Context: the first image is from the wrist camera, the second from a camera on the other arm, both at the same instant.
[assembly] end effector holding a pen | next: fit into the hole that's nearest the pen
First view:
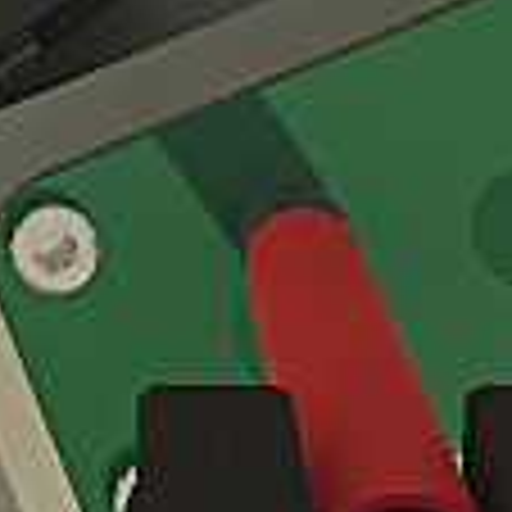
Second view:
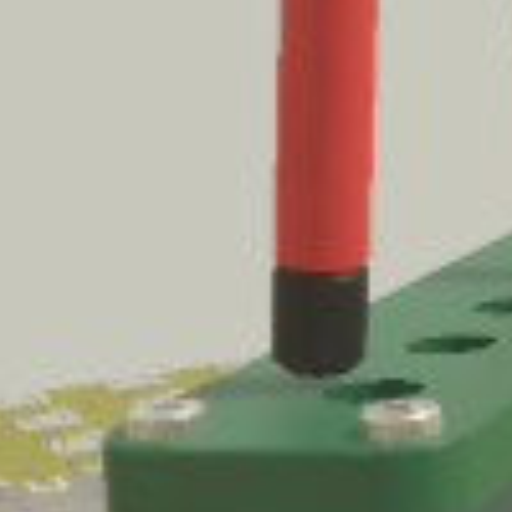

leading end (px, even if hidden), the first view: [293, 238]
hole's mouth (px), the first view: [290, 327]
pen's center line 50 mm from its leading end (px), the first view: [350, 410]
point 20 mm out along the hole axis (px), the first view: [316, 347]
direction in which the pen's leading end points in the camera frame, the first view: [0.00, -0.05, 1.00]
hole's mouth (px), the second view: [372, 391]
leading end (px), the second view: [318, 365]
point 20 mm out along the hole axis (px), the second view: [358, 161]
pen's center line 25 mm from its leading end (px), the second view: [326, 87]
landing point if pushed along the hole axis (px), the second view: [319, 384]
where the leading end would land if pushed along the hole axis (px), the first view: [292, 237]
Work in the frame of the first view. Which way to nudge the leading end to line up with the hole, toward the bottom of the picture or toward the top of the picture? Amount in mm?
down, 6.6 mm
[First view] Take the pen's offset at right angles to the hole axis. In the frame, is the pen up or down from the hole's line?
It's up from the line in the frame.
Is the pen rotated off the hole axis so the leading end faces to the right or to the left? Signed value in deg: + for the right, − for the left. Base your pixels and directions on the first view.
1
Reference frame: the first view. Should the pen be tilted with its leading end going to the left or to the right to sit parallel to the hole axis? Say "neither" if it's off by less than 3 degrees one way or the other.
neither
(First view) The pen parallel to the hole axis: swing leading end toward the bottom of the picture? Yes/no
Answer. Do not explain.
yes
